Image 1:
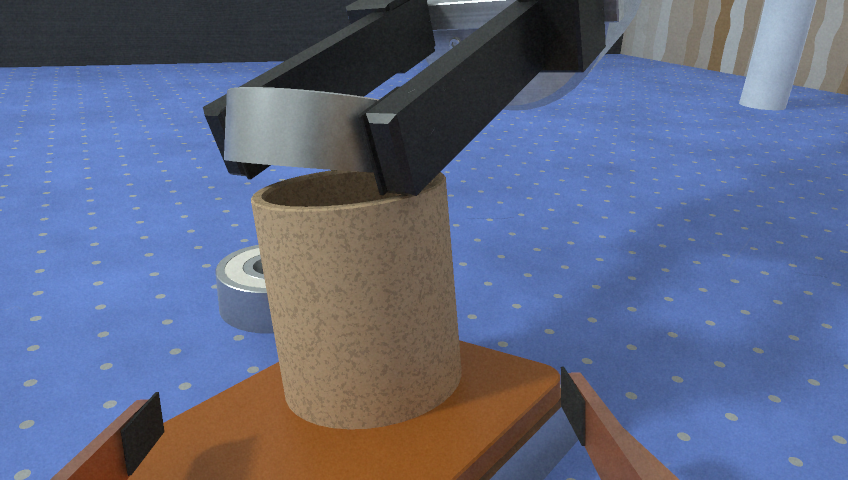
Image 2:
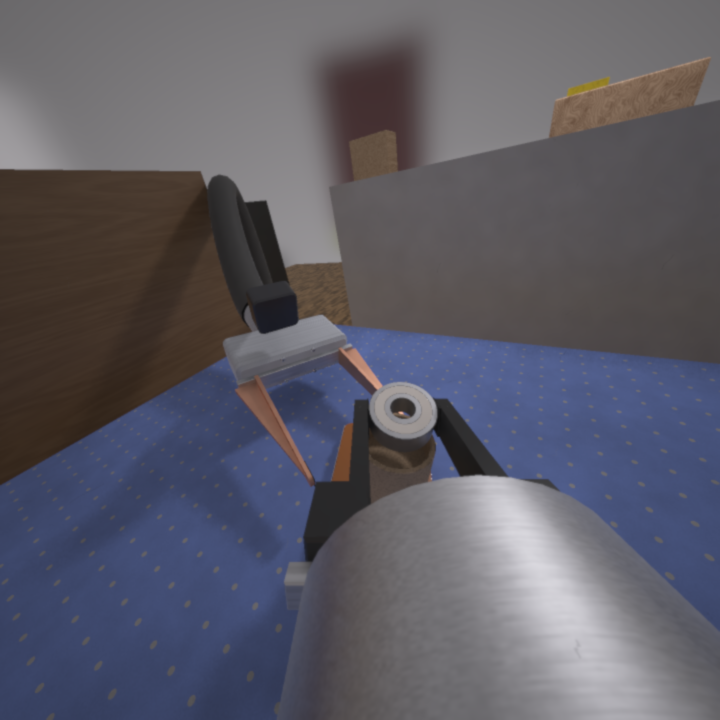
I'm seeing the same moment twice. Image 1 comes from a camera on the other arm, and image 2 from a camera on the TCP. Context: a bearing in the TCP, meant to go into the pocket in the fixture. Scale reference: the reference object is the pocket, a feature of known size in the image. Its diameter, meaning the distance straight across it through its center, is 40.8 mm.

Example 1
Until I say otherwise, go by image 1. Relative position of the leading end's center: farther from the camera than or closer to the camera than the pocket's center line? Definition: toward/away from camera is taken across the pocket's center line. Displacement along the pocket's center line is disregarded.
Closer
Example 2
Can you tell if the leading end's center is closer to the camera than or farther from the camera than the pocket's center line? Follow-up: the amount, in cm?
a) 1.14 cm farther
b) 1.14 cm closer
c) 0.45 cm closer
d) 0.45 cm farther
c
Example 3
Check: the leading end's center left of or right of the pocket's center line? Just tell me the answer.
Left
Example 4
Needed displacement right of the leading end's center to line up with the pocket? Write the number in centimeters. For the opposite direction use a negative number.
+0.78
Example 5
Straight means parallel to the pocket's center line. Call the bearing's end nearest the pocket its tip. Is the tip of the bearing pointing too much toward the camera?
Yes
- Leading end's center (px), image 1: [313, 166]
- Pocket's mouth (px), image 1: [349, 184]
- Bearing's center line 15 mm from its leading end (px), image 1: [317, 101]
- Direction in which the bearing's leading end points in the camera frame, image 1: [-0.08, 0.99, 0.11]
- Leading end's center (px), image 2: [400, 421]
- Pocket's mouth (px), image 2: [396, 439]
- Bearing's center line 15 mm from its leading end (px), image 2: [402, 408]
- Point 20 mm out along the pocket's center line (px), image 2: [400, 415]
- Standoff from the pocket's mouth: 0.61 cm
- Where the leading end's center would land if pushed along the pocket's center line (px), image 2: [399, 428]
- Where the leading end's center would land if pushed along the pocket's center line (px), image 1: [317, 192]
